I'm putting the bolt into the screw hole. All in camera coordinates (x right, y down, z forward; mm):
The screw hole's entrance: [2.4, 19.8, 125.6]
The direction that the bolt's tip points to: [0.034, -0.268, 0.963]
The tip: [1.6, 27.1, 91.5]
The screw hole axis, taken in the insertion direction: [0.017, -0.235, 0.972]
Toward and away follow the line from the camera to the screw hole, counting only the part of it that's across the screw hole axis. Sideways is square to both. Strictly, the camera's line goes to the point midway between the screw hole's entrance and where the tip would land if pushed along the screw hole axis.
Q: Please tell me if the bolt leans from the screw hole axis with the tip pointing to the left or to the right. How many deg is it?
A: Right, 1°

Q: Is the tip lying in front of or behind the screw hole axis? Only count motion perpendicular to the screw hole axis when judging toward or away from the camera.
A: In front

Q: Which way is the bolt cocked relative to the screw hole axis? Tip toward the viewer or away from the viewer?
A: Toward
